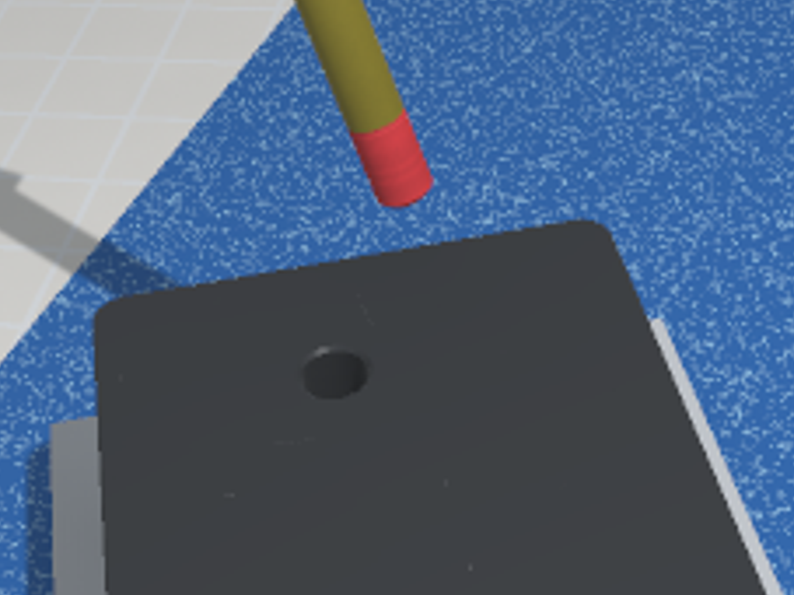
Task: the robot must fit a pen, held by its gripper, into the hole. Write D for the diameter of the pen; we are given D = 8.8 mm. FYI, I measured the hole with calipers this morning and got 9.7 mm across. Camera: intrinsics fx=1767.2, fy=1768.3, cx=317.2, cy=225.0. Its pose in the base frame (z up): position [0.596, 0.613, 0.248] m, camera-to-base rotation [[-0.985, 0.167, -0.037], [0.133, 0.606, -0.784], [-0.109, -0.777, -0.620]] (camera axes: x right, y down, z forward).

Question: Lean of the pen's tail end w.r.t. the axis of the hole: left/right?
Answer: Left

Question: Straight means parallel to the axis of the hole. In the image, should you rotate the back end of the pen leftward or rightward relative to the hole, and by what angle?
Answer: Rightward, 14°

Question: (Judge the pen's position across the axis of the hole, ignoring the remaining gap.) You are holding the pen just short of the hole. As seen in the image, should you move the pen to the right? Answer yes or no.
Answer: No

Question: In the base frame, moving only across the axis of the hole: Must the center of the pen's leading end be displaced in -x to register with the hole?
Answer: No

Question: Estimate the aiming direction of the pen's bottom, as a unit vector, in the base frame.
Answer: [-0.23, 0.16, -0.96]

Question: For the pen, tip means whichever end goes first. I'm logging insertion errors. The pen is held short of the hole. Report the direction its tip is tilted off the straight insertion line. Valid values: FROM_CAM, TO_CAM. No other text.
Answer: TO_CAM

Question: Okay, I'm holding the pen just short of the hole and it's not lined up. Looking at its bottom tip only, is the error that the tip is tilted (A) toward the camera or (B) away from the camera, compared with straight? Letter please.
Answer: A

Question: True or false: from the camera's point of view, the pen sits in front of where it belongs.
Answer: False

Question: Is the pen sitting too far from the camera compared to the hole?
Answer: Yes

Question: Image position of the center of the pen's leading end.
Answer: (406, 194)

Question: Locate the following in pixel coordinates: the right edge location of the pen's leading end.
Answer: (428, 187)

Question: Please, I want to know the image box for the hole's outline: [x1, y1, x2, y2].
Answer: [300, 348, 368, 395]

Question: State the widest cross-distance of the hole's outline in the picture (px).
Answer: 69

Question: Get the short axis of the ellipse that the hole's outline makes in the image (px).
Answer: 47

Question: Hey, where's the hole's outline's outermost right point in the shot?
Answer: (368, 367)

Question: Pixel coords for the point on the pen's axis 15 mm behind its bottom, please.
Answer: (372, 110)

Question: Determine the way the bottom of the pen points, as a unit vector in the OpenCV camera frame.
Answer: [0.35, 0.80, 0.48]

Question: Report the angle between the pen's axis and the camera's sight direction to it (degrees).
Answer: 61

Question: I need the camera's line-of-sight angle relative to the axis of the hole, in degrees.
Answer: 47

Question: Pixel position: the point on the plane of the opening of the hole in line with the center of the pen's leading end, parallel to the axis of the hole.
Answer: (411, 246)

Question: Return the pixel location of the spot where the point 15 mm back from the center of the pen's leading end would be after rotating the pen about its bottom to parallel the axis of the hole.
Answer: (398, 111)

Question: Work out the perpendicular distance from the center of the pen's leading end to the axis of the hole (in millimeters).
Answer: 28.9
